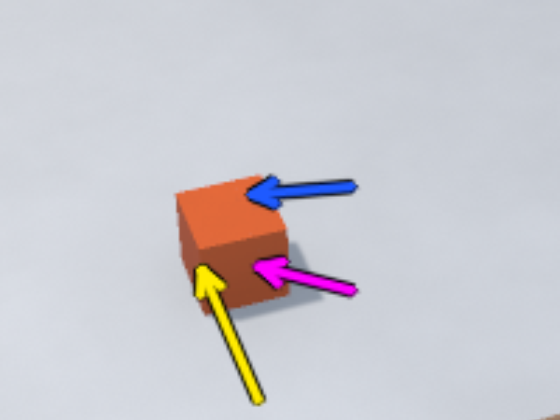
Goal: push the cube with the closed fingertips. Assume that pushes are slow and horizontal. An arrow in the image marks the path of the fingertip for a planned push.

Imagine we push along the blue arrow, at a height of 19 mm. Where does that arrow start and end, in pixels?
From (351, 186) to (252, 194)

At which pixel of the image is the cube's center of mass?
(232, 244)

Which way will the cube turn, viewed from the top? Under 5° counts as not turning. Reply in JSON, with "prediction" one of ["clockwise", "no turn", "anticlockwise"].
{"prediction": "anticlockwise"}
